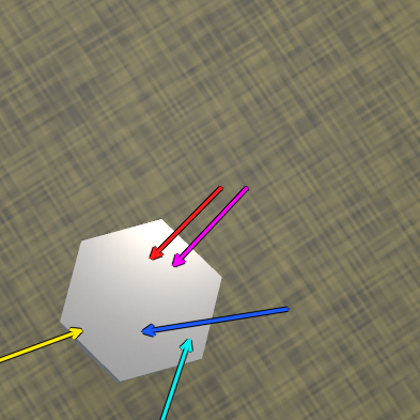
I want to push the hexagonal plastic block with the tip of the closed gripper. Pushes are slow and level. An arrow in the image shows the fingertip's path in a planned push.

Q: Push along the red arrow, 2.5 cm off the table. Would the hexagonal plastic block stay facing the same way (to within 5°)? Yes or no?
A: No
